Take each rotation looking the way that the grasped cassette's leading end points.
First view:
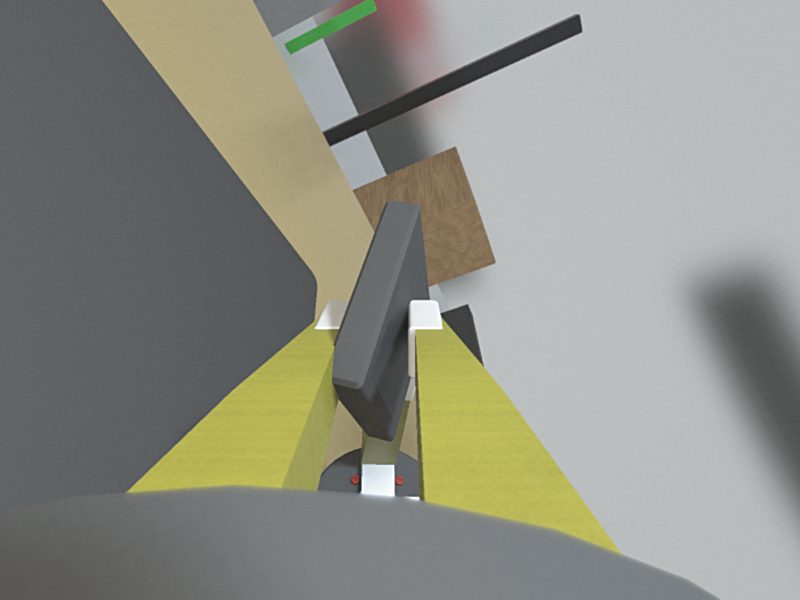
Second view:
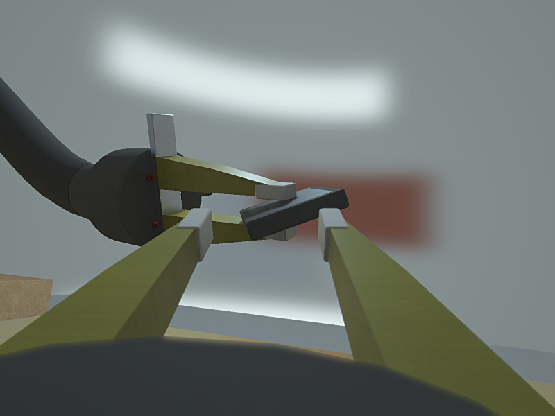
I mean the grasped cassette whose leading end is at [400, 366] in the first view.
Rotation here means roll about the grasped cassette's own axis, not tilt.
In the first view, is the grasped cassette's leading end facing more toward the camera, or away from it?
away
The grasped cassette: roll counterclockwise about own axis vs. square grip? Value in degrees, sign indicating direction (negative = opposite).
-15
